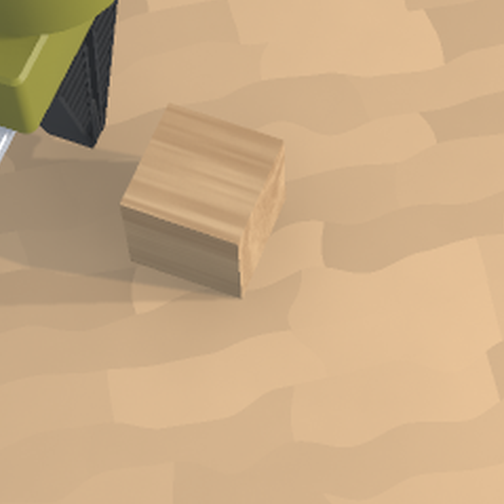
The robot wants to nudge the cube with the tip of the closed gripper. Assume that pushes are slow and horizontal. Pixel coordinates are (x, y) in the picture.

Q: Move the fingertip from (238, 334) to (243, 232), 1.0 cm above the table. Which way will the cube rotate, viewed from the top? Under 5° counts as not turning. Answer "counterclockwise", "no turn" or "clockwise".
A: counterclockwise
